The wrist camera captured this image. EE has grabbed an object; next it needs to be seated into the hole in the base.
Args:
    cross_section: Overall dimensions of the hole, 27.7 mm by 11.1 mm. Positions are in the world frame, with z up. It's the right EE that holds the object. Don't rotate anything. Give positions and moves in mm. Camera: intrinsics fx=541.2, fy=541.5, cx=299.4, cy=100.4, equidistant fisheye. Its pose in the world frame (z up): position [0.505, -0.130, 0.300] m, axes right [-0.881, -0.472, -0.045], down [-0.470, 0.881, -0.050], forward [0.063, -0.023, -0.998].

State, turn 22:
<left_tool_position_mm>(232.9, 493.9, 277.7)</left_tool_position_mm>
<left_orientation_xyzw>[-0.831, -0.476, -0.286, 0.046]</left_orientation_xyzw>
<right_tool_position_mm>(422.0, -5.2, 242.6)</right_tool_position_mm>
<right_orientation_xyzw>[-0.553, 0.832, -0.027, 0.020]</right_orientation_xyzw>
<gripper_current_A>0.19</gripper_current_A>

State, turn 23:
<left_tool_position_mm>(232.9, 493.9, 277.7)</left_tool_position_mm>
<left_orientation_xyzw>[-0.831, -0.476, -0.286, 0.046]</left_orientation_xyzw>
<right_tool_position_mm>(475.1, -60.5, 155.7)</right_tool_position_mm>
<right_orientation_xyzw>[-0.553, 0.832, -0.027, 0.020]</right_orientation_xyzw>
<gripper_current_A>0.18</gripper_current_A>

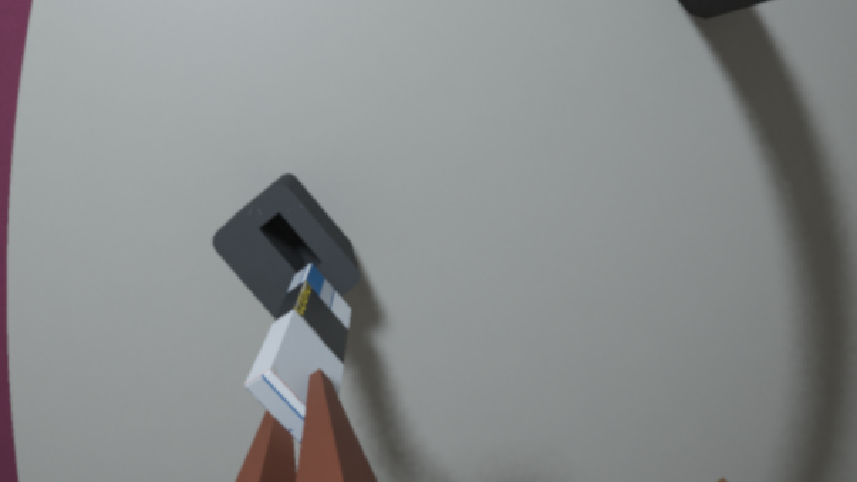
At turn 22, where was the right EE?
(422.0, -5.2, 242.6)
